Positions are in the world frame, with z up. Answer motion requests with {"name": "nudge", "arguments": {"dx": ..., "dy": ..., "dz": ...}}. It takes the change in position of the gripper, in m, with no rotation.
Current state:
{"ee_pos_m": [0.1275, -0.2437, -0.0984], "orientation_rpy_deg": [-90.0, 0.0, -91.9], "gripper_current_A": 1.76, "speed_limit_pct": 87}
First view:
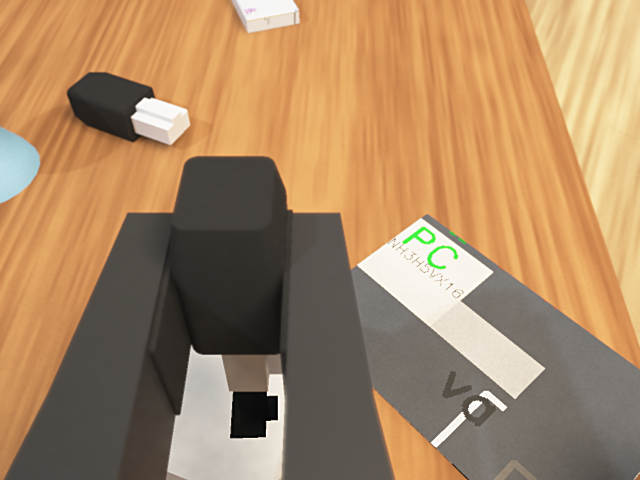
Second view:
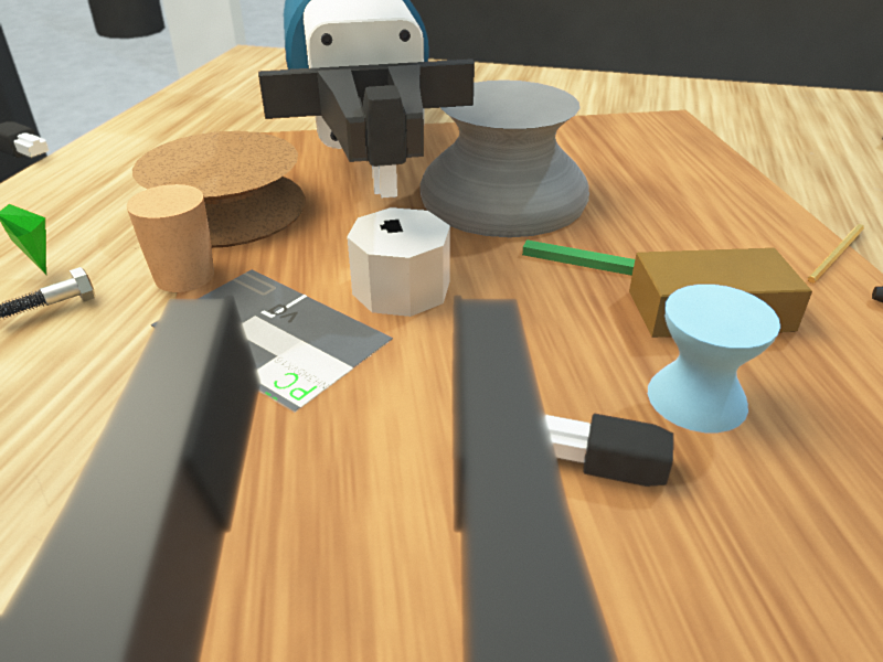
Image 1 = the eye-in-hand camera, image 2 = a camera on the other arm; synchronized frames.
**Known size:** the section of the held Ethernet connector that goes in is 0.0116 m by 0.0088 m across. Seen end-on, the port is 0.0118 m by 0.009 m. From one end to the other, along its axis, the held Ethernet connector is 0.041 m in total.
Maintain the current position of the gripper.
{"name": "nudge", "arguments": {"dx": 0.0000, "dy": 0.0000, "dz": 0.0000}}
